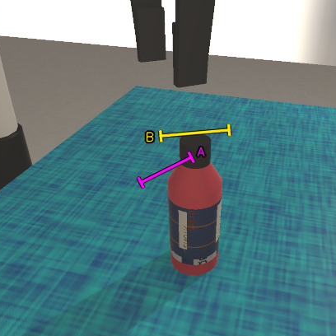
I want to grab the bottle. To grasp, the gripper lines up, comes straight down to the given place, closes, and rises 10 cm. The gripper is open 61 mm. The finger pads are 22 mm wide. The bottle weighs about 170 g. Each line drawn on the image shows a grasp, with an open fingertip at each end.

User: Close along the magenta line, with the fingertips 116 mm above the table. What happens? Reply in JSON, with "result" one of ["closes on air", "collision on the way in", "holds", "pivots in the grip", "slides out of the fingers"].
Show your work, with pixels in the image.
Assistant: Open fingertips: [140, 182] and [191, 157]
Way in: a finger hits the bottle at [201, 135].
Answer: {"result": "collision on the way in"}
